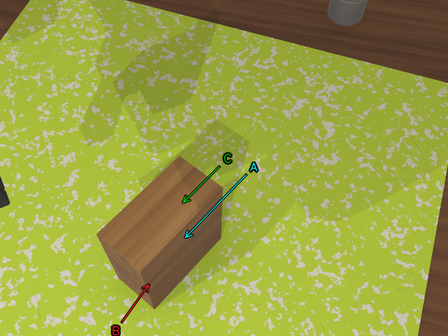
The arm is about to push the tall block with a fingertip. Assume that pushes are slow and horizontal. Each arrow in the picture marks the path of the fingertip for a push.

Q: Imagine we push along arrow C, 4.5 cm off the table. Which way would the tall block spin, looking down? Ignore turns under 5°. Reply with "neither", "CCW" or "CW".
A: neither
